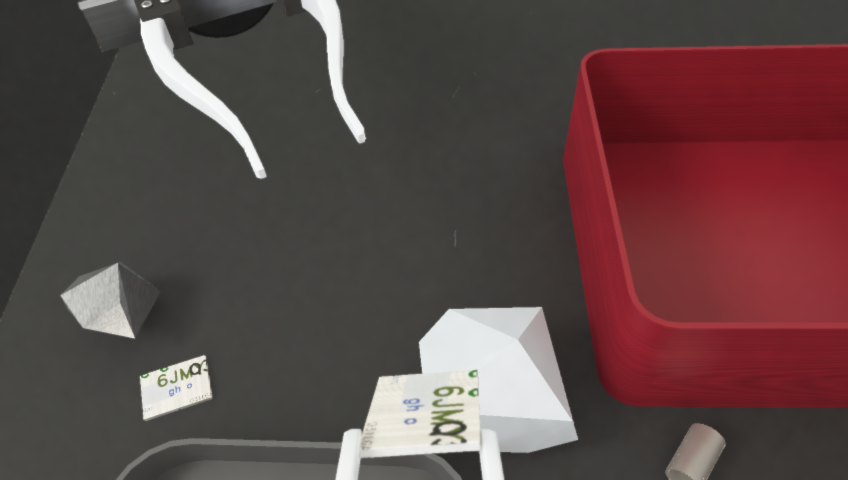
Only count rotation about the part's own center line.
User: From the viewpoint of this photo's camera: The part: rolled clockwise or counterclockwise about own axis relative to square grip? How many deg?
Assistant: counterclockwise, 6°
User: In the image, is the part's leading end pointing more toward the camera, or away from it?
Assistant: away
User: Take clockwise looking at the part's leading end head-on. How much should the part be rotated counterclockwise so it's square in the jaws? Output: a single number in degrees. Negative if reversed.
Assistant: +6
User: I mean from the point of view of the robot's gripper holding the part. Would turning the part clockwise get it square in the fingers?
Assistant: yes
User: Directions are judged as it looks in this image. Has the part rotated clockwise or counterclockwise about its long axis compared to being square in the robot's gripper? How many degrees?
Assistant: counterclockwise, 6°
